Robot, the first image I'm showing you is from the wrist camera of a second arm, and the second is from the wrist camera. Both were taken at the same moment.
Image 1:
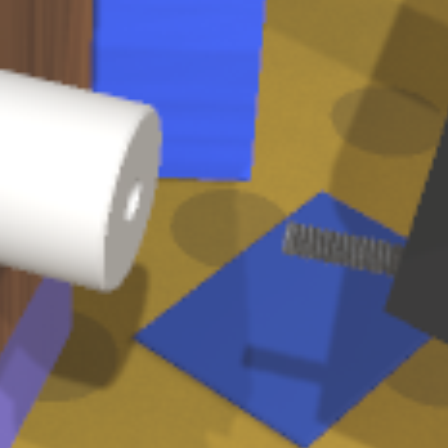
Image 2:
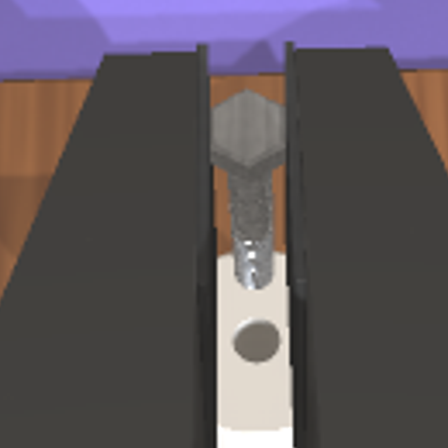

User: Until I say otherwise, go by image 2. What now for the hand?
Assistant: Tilt the grasped bolt's tail end 3 degrees farther from the camera, pivoting on its tip. Then slide it straight in.
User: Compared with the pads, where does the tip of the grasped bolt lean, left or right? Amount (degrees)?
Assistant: Right, 1 degree
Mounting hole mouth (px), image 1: (133, 199)
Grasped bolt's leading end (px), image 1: (286, 237)
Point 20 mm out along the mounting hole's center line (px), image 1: (358, 256)
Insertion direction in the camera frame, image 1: [-0.94, -0.19, 0.29]
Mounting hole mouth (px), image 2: (256, 340)
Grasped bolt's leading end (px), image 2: (254, 272)
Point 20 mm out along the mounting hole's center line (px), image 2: (253, 235)
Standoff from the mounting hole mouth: 13.7 mm
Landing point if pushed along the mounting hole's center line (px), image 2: (256, 341)
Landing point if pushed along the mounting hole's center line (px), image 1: (133, 198)
